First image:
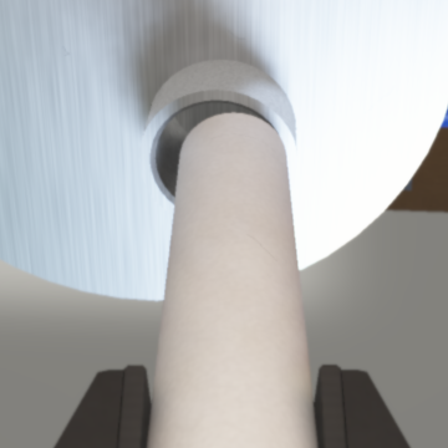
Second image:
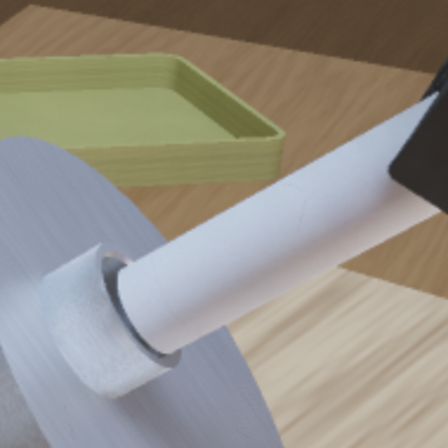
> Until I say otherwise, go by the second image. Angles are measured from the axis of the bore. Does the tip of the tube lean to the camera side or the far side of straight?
It leans to the far side, by 2.3°.
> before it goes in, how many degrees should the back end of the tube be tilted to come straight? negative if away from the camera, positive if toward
-2.3°
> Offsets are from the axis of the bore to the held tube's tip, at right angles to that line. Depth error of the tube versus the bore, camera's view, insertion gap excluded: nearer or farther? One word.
nearer
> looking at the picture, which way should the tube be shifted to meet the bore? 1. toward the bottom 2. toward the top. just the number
2
